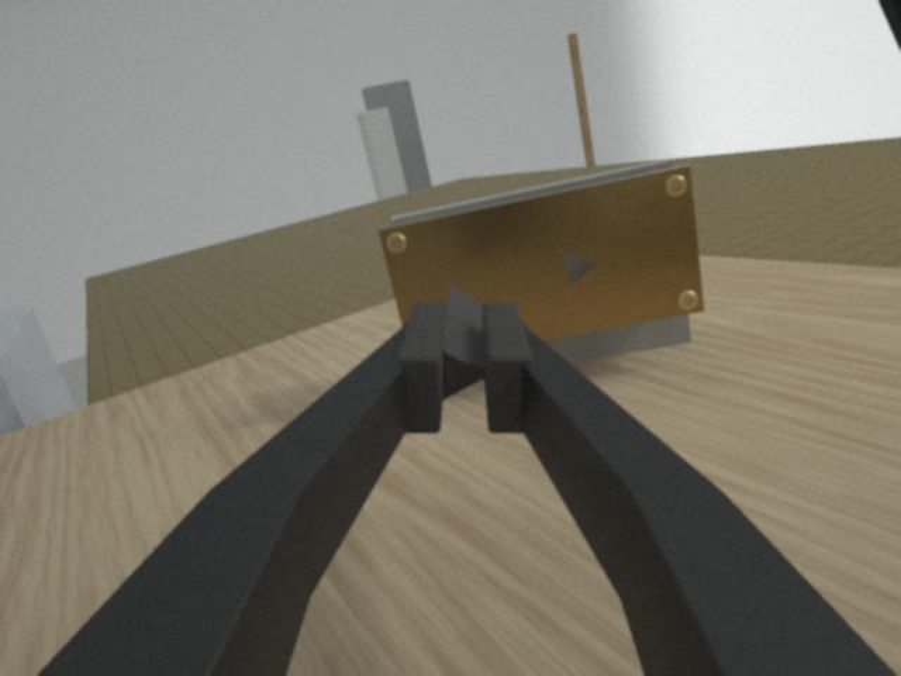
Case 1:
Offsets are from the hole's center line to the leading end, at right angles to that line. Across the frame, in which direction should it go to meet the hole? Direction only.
right
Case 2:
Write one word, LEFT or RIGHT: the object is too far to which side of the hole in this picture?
LEFT
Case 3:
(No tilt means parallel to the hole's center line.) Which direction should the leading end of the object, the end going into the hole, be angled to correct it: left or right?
right
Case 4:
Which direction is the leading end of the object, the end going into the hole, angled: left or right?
left
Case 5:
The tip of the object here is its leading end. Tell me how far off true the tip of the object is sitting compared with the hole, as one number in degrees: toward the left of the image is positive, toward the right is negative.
3°
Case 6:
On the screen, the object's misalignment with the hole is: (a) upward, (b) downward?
(b) downward
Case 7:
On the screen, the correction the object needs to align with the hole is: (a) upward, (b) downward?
(a) upward
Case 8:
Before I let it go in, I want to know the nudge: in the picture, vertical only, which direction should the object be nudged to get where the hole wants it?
Up
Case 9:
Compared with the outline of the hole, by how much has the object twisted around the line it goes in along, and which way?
Clockwise, 12°.
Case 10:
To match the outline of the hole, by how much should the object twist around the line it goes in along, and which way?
Anticlockwise, 12°.
